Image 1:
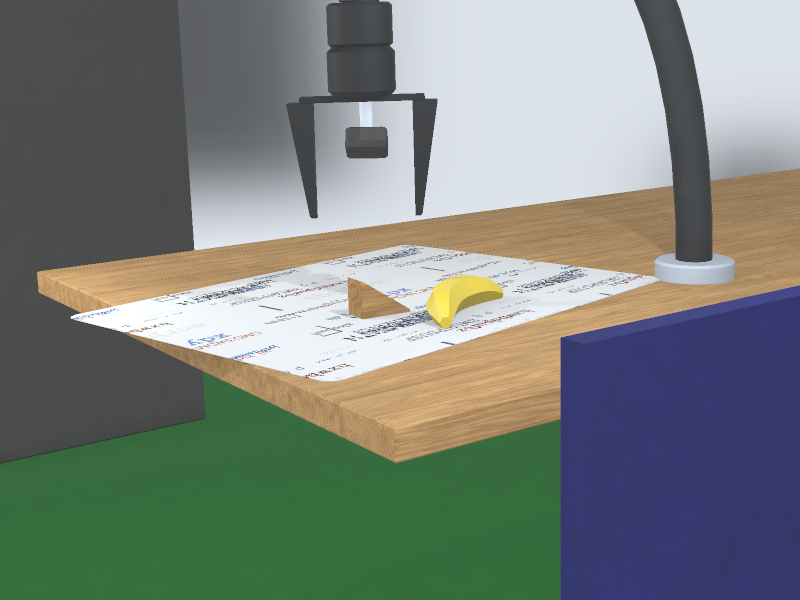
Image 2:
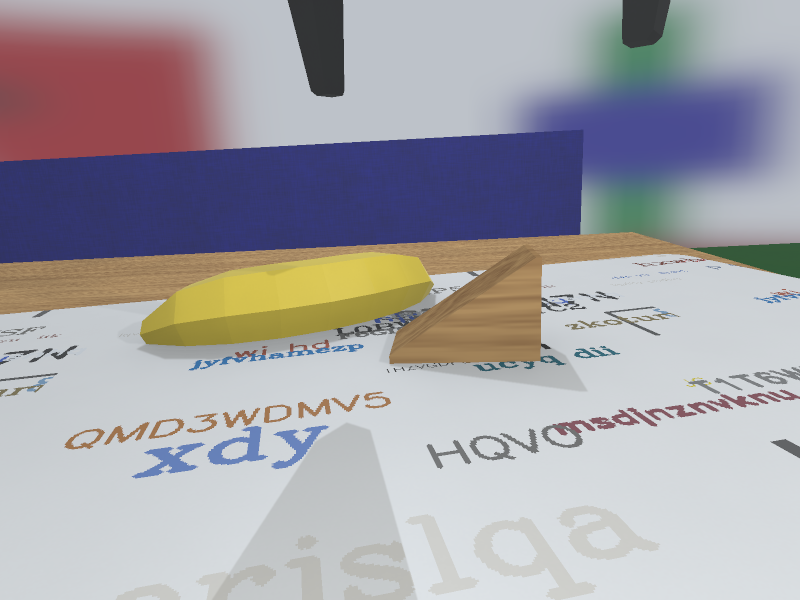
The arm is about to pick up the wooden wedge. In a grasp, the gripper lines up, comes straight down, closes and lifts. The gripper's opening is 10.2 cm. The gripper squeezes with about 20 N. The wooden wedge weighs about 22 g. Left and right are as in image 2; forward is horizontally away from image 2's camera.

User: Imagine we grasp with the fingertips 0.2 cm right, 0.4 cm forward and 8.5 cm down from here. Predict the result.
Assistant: It slips out of the fingers as they lift.
